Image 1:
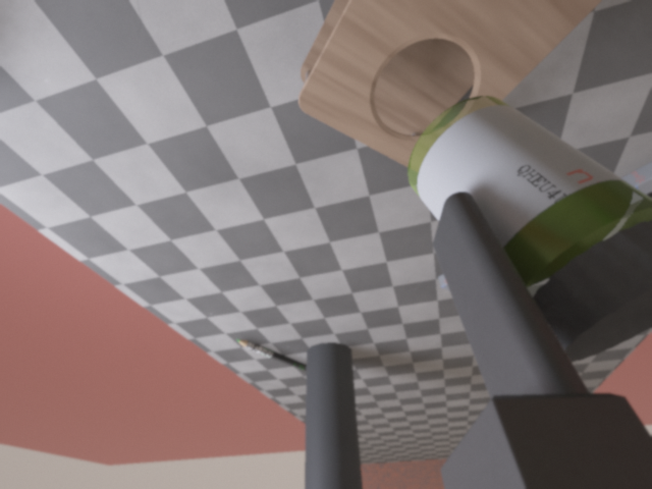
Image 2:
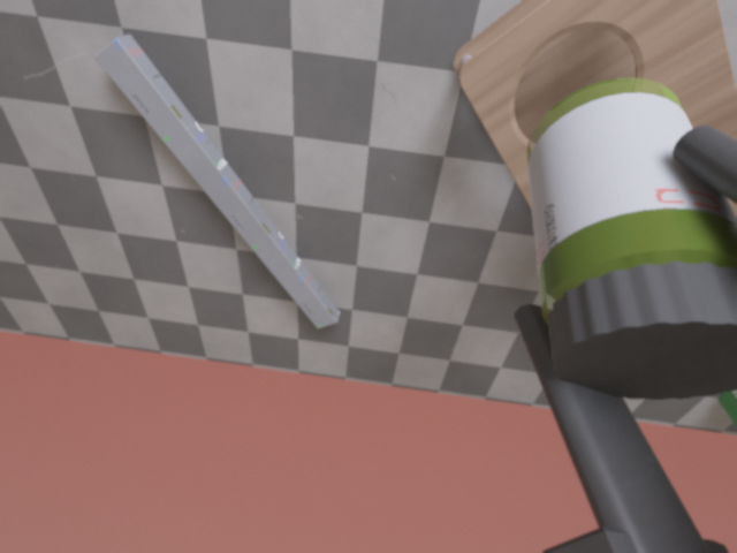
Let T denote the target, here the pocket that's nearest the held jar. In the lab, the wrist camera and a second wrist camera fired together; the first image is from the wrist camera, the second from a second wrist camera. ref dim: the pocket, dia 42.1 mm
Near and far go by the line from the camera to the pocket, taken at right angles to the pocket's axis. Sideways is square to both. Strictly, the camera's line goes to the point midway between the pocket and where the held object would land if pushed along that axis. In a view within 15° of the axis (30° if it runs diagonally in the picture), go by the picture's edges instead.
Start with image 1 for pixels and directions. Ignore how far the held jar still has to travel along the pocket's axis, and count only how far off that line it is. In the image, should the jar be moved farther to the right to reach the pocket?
No
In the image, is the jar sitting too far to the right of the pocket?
Yes
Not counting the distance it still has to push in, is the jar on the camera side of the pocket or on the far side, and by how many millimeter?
On the far side, 4 mm.
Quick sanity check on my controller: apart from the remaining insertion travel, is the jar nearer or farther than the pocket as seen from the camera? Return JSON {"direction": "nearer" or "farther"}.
{"direction": "farther"}
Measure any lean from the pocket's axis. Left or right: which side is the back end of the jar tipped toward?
Right
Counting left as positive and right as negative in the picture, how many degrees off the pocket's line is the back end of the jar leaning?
-16°
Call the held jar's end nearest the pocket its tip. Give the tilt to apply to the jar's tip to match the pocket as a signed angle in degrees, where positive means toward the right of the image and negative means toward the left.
+16°
